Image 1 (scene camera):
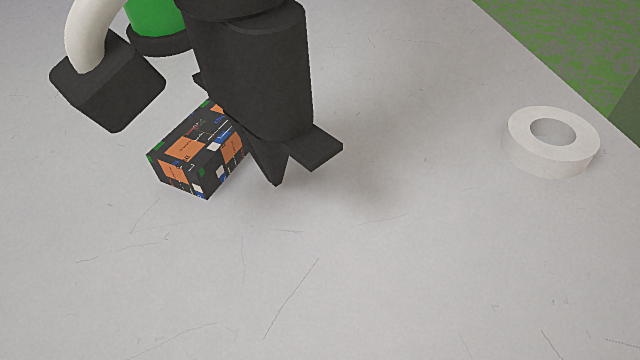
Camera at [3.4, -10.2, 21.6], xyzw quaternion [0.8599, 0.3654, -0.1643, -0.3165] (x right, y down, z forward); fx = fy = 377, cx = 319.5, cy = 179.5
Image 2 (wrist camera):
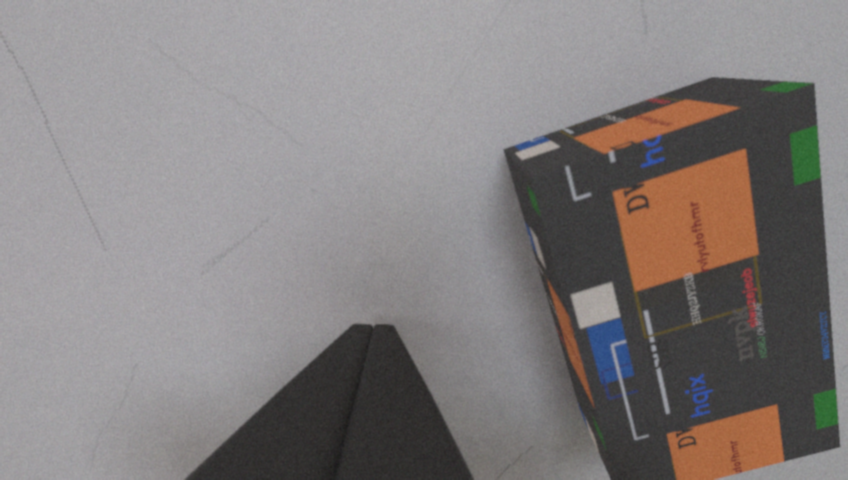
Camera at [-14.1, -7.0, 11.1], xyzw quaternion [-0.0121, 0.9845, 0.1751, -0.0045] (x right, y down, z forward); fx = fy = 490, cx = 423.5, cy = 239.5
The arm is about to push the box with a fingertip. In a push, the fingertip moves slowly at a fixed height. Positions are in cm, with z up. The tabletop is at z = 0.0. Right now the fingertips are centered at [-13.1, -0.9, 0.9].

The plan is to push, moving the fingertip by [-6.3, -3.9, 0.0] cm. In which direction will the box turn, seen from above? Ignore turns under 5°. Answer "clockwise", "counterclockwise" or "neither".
clockwise

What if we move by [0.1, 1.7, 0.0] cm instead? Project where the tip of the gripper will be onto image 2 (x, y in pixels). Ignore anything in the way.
[371, 393]
